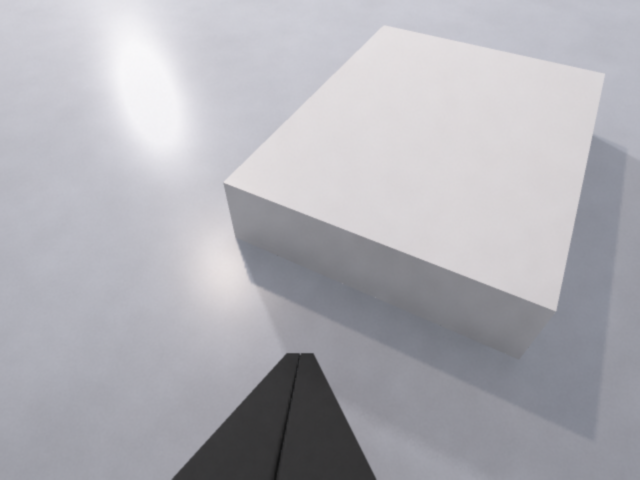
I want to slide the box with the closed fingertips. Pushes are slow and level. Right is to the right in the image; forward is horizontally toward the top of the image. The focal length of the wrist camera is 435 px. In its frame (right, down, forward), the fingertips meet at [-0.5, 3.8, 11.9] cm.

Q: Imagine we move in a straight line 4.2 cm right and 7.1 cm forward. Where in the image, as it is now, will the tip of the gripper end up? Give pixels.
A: [416, 198]

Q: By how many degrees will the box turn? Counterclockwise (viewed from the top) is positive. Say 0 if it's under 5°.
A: 0

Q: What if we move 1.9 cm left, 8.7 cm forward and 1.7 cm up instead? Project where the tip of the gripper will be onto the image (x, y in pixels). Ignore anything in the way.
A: [255, 135]

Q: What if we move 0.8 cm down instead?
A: [301, 389]
